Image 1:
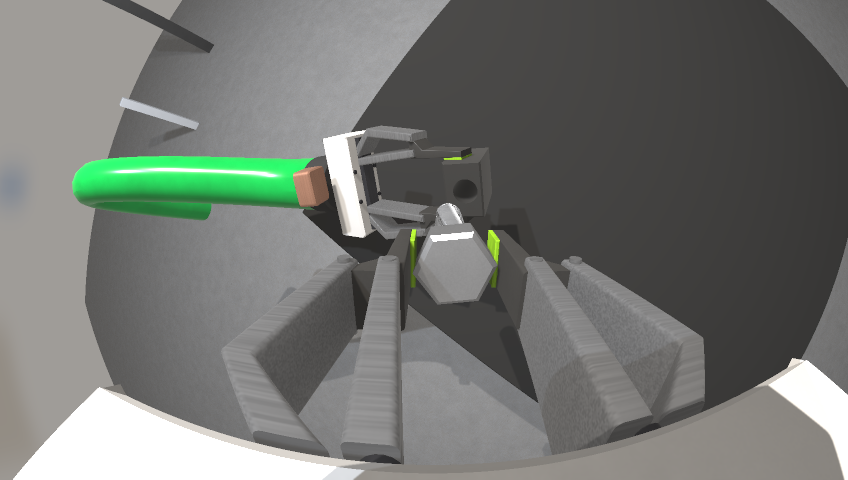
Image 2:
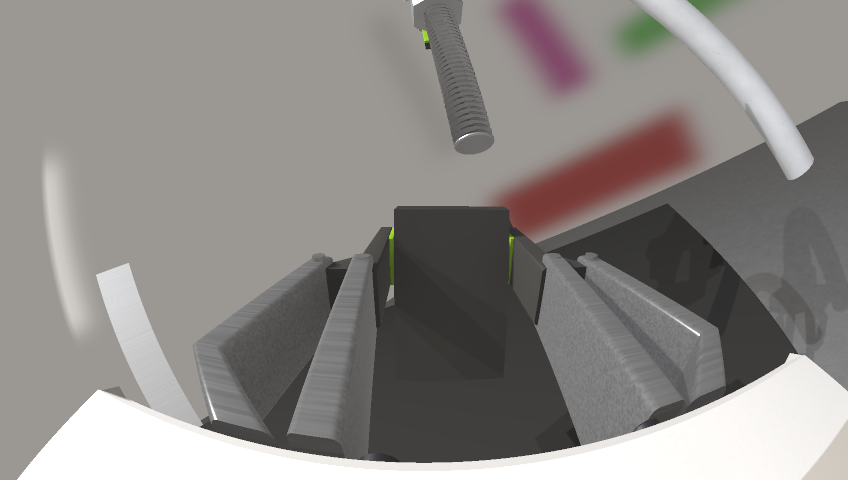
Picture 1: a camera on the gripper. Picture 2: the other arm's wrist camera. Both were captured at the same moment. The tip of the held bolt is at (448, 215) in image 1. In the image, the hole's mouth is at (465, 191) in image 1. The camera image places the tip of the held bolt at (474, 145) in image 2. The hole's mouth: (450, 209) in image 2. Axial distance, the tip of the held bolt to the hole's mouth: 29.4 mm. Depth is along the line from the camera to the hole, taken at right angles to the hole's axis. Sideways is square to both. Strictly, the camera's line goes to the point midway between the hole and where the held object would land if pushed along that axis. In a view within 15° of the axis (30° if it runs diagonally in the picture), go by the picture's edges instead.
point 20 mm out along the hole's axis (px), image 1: (461, 198)
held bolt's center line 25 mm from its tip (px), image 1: (449, 221)
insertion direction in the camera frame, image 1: [0.28, -0.41, 0.87]
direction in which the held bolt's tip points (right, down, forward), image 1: [0.05, -0.27, 0.96]
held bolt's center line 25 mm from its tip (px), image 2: (464, 103)
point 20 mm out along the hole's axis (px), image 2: (450, 168)
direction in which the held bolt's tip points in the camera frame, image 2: [0.14, 0.96, -0.23]
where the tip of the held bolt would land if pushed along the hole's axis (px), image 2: (475, 207)
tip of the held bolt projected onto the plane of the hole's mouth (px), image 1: (455, 203)

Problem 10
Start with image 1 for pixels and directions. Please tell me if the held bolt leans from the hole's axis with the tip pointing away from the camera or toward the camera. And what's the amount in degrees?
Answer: 15 deg away

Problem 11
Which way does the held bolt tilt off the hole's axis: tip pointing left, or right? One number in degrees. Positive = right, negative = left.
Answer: -7

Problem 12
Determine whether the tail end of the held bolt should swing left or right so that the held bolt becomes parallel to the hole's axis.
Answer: left

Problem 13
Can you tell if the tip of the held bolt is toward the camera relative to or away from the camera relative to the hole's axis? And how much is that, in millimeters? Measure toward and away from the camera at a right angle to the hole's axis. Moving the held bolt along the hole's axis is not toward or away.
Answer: 14.2 mm away

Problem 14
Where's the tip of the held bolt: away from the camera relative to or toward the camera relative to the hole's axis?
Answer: away

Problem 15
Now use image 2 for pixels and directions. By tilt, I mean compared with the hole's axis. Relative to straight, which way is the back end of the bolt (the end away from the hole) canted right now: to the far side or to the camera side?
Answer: Far side

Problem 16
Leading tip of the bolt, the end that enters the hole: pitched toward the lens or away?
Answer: Toward the lens
